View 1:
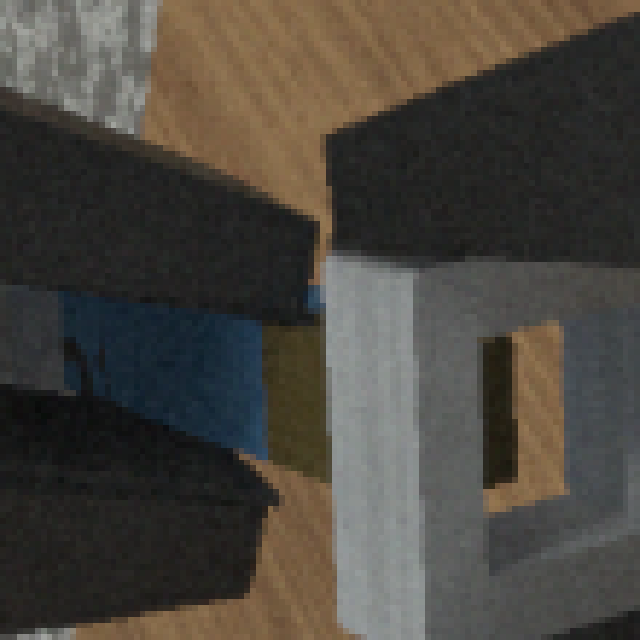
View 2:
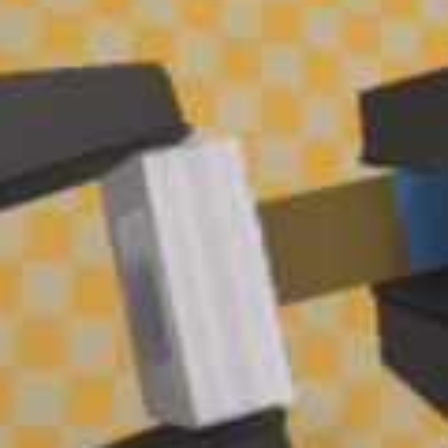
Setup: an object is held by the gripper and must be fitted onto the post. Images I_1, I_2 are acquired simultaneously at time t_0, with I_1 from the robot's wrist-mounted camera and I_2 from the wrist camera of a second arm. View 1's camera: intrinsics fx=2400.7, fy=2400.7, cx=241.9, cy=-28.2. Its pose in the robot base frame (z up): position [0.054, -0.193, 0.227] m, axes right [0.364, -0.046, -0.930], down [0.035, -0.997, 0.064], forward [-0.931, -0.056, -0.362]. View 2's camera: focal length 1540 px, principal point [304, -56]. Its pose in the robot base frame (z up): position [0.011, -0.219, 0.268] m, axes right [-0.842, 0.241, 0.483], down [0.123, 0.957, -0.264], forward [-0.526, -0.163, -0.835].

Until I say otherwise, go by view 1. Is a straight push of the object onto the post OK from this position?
Yes. It's lined up and straight, so push it straight on.
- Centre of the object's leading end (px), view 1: [477, 406]
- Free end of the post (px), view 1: [458, 421]
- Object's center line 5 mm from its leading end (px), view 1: [560, 431]
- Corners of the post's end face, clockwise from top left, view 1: [394, 360], [513, 334], [518, 480], [401, 511]
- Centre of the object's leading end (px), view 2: [237, 270]
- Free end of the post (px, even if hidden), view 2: [241, 260]
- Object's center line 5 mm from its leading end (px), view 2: [156, 289]
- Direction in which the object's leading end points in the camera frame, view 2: [0.93, -0.16, 0.33]
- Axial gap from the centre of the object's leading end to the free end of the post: 0 mm
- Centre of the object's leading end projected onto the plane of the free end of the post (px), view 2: [239, 269]
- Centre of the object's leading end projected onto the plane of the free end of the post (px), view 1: [474, 405]
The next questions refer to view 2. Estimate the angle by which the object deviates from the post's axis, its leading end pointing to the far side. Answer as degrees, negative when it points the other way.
0
